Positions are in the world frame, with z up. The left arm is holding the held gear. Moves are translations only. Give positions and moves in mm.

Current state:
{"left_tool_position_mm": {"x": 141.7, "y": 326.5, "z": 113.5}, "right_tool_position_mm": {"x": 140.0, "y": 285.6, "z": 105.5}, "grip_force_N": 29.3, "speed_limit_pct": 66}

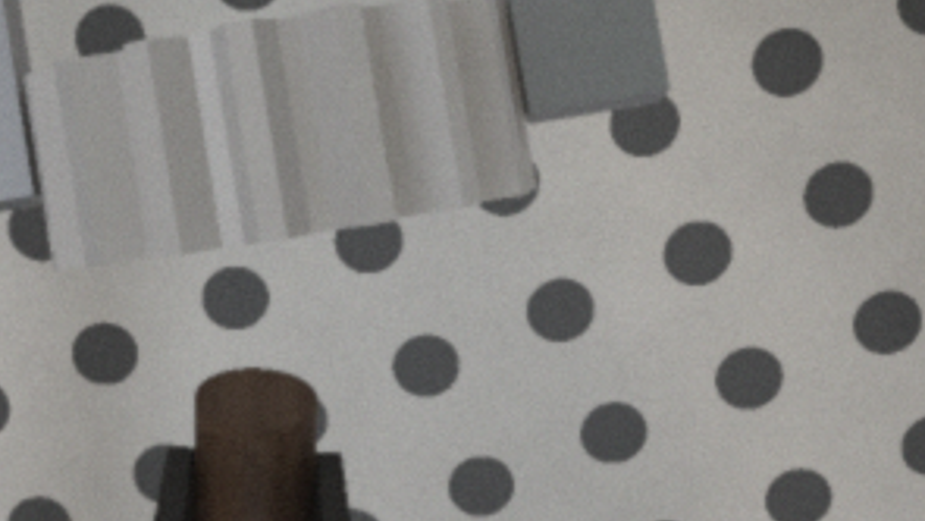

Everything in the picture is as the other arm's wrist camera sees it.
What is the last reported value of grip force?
29.3 N

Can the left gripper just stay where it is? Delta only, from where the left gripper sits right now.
{"x": 0.0, "y": 0.0, "z": 0.0}
